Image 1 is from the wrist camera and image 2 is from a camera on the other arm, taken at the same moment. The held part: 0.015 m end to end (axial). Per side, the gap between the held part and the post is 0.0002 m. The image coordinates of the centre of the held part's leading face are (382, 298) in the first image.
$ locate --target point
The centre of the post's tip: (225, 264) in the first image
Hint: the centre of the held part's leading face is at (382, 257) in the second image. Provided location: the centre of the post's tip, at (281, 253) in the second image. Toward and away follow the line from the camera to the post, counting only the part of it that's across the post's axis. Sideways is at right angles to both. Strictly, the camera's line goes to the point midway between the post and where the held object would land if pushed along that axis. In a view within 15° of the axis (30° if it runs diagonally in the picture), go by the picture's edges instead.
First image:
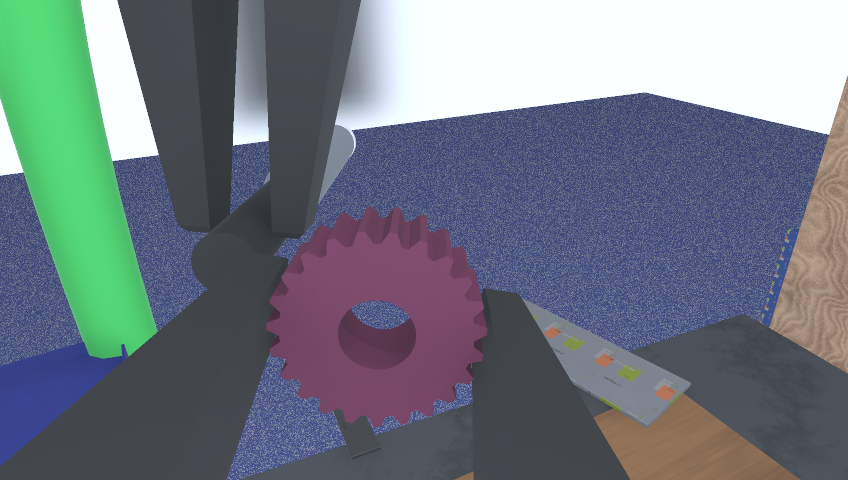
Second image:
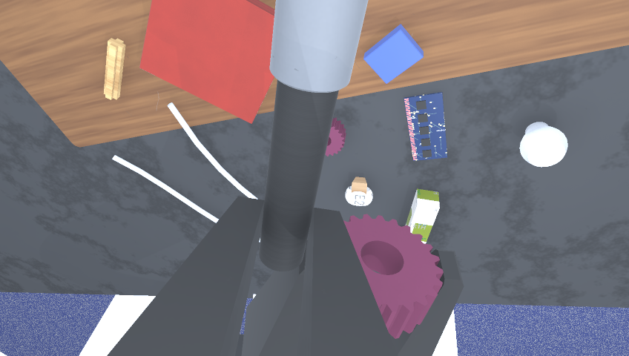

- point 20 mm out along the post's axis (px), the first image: (183, 310)
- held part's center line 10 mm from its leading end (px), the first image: (379, 322)
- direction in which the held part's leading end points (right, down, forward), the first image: [0.00, -0.34, 0.94]
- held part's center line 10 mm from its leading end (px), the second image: (374, 276)
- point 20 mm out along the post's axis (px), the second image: (275, 292)
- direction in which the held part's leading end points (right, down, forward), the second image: [0.16, -0.78, -0.61]
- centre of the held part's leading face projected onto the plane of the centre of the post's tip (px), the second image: (382, 256)
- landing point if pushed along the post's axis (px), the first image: (383, 297)
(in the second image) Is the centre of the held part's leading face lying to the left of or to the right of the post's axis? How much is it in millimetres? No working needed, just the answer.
30.6 mm right
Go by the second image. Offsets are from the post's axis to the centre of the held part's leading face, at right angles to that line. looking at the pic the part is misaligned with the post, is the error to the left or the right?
to the right
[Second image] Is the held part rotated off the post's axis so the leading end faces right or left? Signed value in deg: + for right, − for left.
0
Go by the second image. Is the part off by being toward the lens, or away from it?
Away from the lens, 11.1 mm.
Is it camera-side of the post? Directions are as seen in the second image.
No.
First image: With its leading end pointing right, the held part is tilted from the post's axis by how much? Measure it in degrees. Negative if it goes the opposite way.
0
